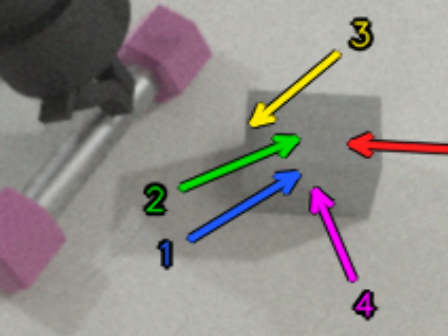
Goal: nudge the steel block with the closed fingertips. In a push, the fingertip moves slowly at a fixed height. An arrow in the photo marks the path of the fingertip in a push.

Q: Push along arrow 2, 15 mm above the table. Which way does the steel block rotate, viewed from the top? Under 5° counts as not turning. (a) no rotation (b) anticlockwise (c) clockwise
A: c
